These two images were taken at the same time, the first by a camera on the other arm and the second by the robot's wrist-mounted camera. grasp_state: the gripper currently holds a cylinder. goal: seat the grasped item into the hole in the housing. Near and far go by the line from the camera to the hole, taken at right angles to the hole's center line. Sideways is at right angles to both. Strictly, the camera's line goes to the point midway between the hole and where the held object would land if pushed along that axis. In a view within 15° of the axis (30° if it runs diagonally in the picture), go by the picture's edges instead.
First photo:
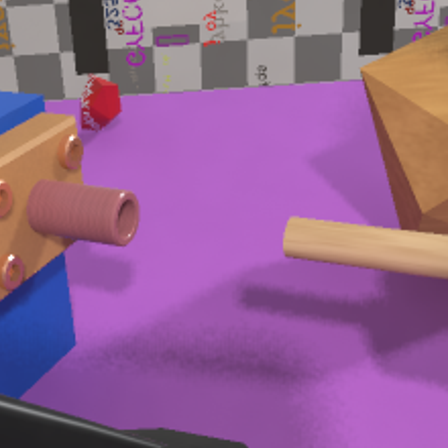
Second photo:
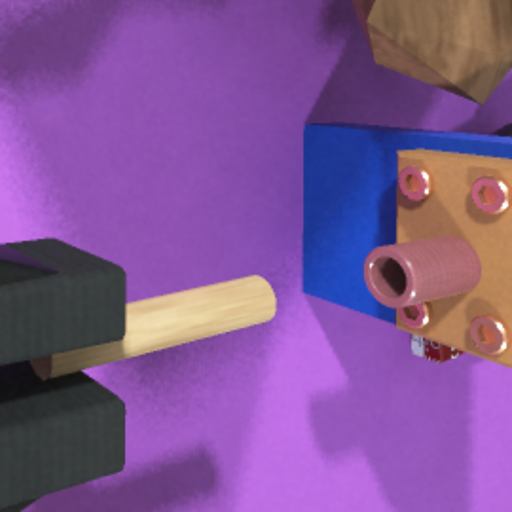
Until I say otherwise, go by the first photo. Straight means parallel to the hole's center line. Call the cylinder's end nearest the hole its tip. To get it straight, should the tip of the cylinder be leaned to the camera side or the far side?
Lean it 2° to the far side.
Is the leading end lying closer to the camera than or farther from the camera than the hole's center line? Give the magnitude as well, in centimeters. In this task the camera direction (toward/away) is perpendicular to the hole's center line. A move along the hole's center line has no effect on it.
closer, 0.23 cm
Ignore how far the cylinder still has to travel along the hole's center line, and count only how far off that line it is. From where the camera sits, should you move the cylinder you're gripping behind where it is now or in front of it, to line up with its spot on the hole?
Behind
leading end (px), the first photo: (289, 236)
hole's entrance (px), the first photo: (127, 219)
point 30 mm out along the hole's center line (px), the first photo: (281, 241)
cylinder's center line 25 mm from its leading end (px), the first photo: (443, 257)
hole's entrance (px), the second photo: (387, 277)
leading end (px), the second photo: (259, 298)
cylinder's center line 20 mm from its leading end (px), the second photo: (151, 324)
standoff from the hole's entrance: 3.20 cm
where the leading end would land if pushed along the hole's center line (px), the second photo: (397, 270)
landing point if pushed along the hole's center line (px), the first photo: (122, 212)
